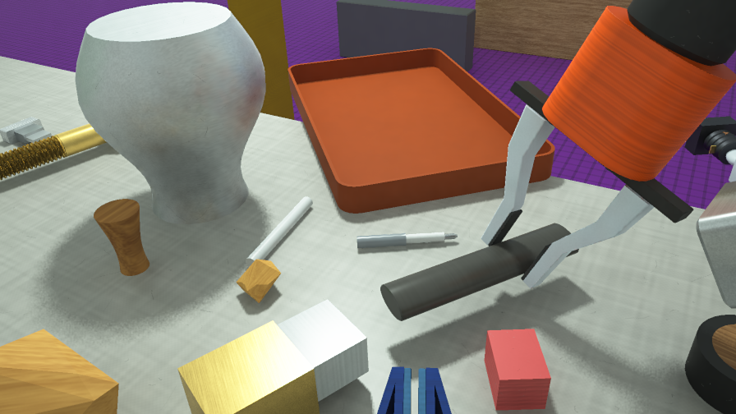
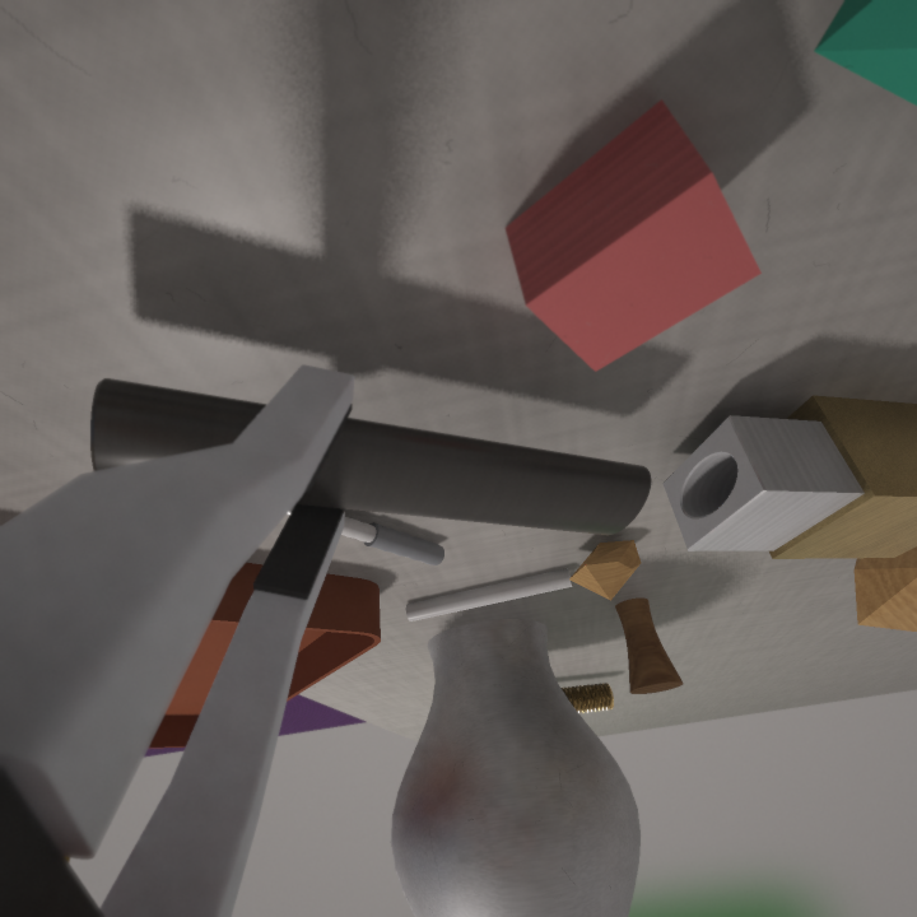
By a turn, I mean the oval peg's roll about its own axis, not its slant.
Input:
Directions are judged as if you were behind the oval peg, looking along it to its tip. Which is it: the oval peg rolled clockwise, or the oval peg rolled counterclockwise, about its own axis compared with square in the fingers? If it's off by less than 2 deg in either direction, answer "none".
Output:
Clockwise
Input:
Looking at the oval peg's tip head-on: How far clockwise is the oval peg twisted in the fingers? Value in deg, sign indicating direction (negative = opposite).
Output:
-11
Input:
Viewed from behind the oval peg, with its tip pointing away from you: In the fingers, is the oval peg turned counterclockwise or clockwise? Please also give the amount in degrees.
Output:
Clockwise, 11 deg
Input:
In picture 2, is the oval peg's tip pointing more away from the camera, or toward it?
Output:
Away
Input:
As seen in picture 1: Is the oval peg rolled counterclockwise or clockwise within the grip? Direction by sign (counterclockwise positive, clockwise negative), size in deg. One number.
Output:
+11
